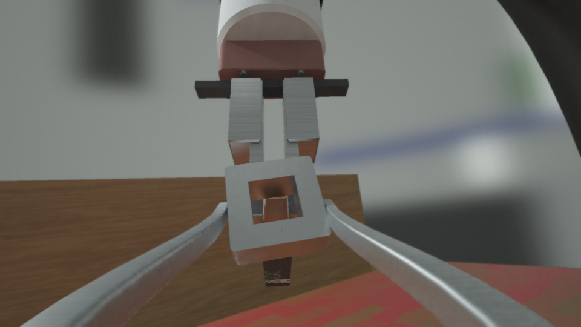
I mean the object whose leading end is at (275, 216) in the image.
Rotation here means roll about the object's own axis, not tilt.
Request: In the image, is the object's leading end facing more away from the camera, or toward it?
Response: Away
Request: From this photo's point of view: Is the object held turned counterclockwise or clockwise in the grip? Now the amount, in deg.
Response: 8° counterclockwise
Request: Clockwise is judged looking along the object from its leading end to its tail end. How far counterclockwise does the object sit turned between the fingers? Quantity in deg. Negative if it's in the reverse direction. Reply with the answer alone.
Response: -8
